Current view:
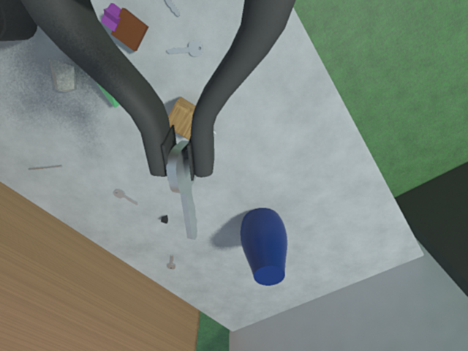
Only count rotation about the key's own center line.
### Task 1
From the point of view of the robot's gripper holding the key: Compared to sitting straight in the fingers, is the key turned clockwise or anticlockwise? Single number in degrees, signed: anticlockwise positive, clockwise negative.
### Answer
-15
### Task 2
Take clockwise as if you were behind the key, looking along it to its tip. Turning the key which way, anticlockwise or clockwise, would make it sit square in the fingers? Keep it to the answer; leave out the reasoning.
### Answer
Anticlockwise
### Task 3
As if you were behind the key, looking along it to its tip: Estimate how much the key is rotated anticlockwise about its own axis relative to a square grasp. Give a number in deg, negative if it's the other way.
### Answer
-15
